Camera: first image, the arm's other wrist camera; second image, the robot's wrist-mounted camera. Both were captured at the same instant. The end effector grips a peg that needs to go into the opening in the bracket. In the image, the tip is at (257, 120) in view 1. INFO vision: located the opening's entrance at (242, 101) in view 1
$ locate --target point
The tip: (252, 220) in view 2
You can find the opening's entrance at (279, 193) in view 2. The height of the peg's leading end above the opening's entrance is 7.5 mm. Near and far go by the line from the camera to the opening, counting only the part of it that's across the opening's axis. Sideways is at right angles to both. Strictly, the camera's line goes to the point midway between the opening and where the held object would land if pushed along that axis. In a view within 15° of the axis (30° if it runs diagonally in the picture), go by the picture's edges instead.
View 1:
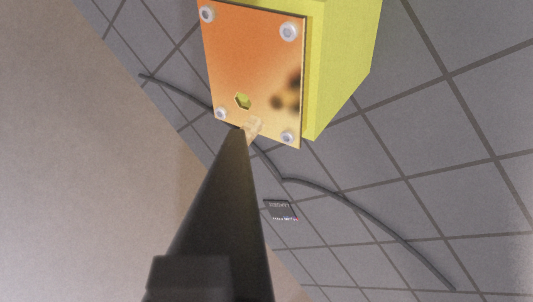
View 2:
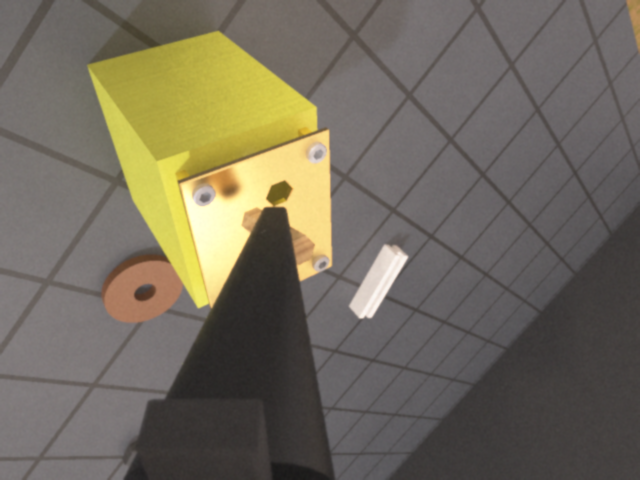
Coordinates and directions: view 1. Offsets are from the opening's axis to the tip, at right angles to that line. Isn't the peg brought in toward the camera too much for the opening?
Yes
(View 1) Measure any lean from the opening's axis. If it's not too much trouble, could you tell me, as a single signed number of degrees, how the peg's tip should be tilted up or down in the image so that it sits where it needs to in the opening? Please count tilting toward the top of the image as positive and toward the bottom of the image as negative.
-7°
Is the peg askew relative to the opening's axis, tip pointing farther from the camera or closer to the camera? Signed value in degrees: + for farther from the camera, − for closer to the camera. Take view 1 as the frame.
-15
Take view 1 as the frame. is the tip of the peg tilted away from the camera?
no
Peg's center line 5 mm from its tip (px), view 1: (251, 129)
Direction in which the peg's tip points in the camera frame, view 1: [0.56, -0.73, 0.39]
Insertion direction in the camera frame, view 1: [0.53, -0.57, 0.63]
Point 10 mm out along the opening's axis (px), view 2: (296, 211)
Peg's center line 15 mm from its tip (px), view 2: (278, 236)
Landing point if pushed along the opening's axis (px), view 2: (241, 206)
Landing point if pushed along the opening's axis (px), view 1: (267, 111)
